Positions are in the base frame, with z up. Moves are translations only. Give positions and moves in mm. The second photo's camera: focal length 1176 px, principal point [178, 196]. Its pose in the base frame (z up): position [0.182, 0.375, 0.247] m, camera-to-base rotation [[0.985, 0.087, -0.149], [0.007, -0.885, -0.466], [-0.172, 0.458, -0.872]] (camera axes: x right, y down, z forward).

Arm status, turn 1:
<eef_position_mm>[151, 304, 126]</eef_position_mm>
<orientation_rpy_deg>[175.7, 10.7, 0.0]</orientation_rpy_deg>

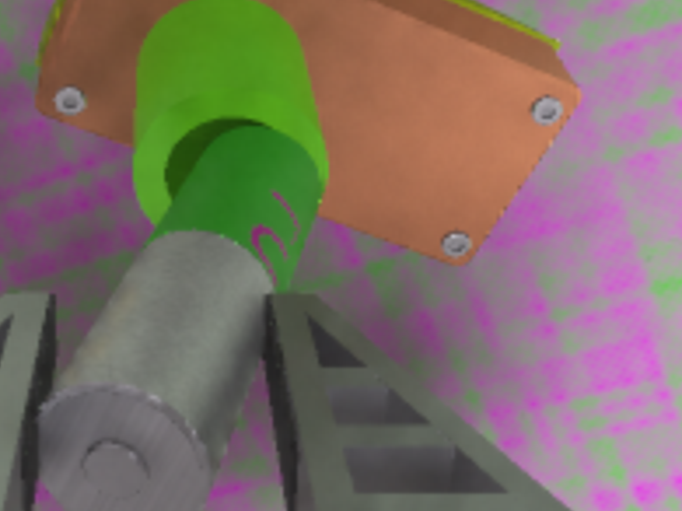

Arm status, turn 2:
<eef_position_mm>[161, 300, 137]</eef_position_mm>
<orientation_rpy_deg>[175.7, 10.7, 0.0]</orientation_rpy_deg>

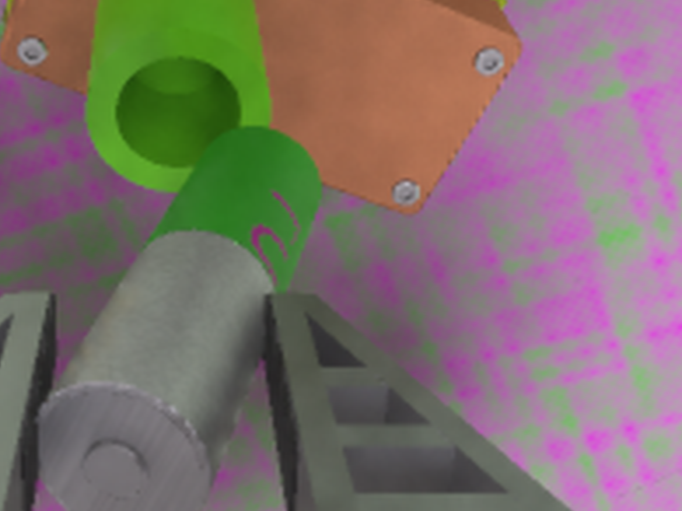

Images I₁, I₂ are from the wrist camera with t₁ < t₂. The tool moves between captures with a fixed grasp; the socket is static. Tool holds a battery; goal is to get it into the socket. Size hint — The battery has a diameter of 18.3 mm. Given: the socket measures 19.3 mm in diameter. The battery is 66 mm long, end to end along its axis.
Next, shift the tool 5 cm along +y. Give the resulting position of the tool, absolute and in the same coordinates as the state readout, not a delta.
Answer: [161, 350, 137]

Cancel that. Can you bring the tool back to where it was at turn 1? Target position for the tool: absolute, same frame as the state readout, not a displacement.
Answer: [151, 304, 126]
